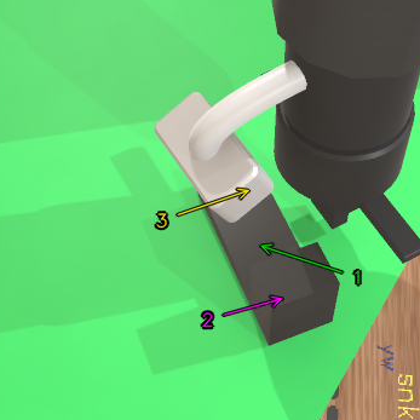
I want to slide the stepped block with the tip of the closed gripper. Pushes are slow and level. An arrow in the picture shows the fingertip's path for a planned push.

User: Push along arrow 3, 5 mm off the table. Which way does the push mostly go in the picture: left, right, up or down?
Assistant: right

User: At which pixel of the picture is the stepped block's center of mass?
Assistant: (273, 263)

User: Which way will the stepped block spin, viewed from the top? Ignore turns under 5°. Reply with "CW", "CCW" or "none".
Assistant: CW
